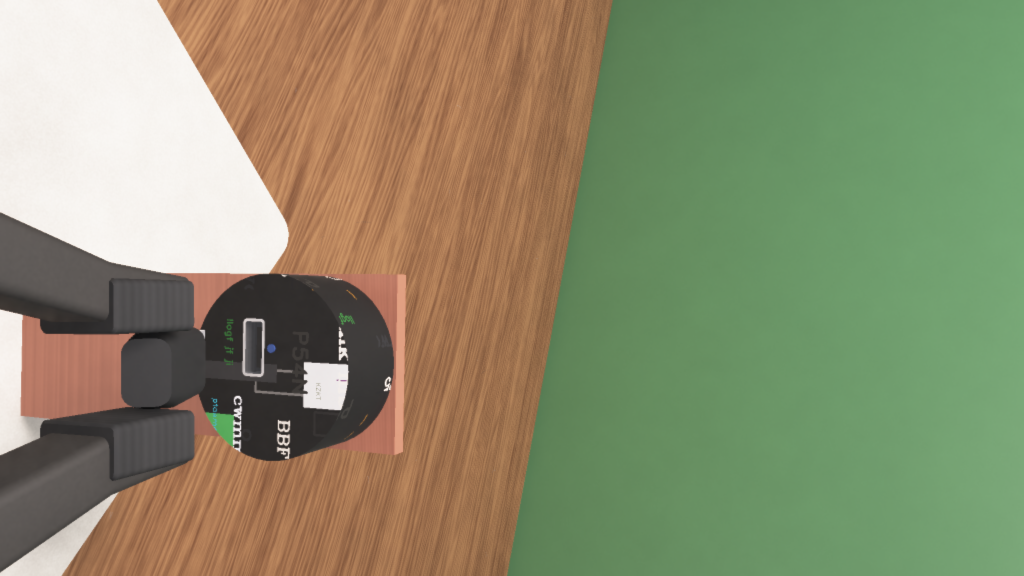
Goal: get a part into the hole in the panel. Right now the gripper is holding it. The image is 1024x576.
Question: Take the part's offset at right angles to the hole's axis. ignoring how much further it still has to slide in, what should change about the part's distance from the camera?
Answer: make it closer
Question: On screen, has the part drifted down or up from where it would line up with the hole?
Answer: Down
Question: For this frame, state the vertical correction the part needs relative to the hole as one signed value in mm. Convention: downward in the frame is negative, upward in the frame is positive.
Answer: +1 mm
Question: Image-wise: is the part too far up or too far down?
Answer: Too far down
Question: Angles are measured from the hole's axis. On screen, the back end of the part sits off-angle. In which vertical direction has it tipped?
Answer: Down
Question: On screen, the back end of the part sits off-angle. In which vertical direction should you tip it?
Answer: Up
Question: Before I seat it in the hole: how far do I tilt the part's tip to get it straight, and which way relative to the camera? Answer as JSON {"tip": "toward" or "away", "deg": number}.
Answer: {"tip": "toward", "deg": 31}
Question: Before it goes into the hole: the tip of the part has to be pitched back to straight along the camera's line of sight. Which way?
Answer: Toward the lens
